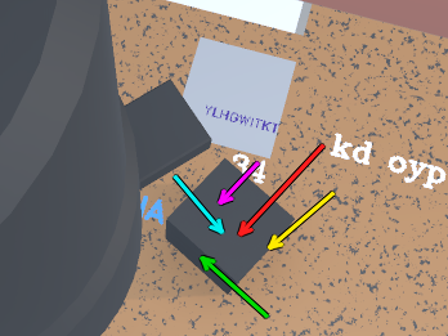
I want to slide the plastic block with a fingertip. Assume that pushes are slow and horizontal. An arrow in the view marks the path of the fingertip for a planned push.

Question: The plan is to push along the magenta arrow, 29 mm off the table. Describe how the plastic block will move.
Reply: It slides, and turns counterclockwise by about 20° (seen from above).
